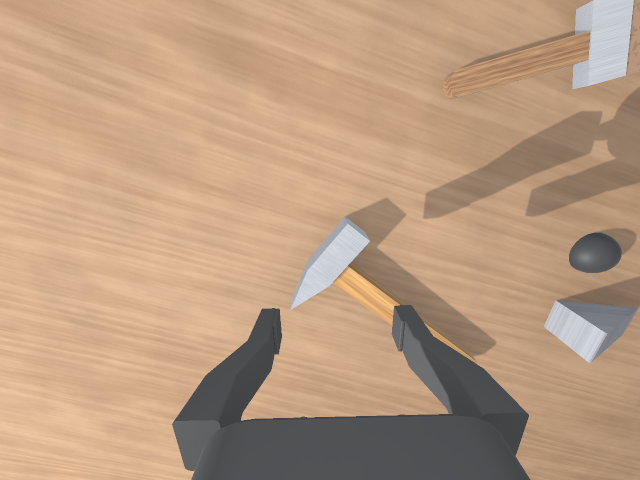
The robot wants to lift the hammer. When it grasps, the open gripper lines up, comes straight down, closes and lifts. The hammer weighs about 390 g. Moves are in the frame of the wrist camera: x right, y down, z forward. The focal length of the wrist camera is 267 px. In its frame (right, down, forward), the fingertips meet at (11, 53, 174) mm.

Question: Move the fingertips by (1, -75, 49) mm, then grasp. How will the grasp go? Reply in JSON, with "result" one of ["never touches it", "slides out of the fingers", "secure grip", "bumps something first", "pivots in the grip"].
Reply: {"result": "slides out of the fingers"}
